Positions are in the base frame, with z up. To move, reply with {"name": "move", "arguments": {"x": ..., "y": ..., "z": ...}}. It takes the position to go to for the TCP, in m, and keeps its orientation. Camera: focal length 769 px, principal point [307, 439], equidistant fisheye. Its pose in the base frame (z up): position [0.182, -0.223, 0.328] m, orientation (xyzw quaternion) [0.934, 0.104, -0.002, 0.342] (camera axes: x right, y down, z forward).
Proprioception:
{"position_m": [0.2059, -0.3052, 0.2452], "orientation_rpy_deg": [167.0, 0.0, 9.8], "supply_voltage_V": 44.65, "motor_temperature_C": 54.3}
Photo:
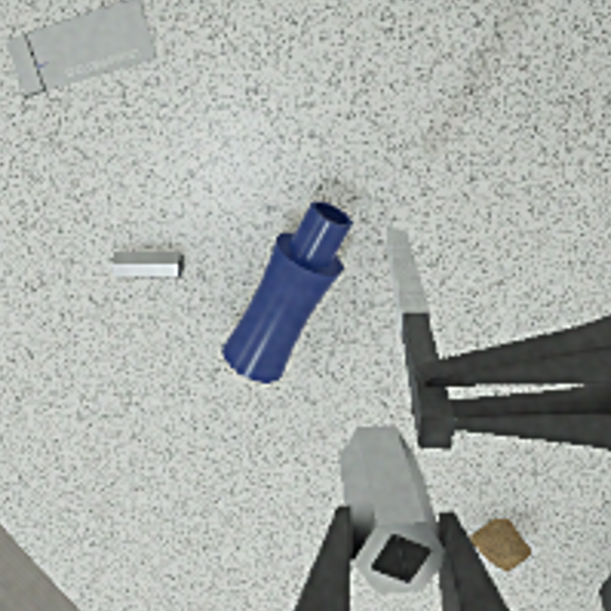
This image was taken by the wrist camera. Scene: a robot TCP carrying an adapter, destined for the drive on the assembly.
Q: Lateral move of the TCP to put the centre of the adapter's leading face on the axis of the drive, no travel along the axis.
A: {"name": "move", "arguments": {"x": 0.2154, "y": -0.2990, "z": 0.2442}}
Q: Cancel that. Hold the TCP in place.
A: {"name": "move", "arguments": {"x": 0.2059, "y": -0.3052, "z": 0.2452}}
